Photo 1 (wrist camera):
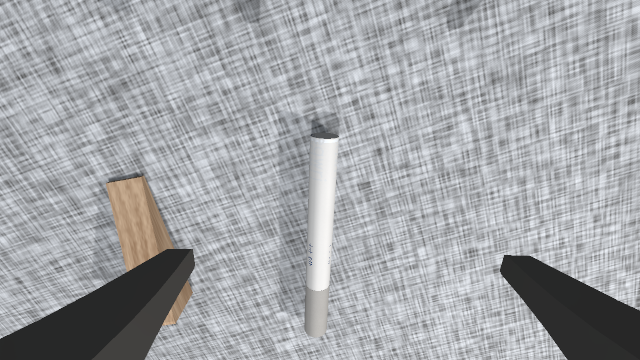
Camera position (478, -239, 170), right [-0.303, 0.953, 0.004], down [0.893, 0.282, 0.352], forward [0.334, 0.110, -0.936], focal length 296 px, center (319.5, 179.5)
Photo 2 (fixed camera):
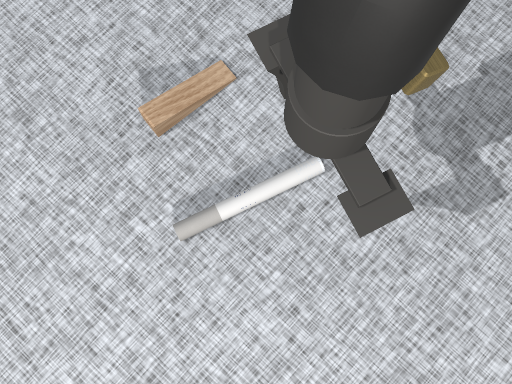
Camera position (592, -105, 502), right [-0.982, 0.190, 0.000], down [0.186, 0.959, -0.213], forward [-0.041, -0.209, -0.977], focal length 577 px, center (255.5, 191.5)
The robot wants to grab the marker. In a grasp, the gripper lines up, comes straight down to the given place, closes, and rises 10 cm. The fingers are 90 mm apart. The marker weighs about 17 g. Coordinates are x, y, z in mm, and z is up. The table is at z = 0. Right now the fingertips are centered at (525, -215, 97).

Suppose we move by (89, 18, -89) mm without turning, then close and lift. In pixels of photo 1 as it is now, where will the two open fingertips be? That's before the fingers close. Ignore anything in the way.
(251, 291) and (383, 293)

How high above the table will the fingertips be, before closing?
8 mm

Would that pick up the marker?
Yes
